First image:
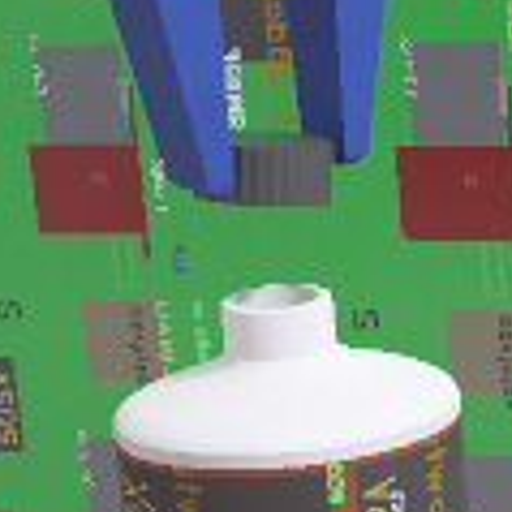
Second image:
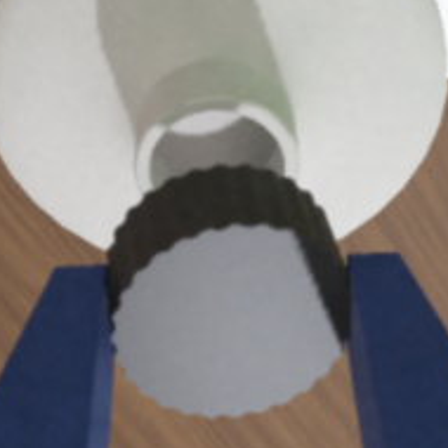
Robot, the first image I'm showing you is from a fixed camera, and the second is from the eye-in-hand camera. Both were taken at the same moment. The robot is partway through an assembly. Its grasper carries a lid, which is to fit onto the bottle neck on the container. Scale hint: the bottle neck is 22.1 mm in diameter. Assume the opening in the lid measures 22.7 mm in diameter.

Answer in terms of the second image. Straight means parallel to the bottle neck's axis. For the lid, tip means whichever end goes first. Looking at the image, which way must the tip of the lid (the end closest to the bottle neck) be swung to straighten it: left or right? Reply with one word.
right
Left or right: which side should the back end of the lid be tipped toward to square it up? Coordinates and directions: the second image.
Left
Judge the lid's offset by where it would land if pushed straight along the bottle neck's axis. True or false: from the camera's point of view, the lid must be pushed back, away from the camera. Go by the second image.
True
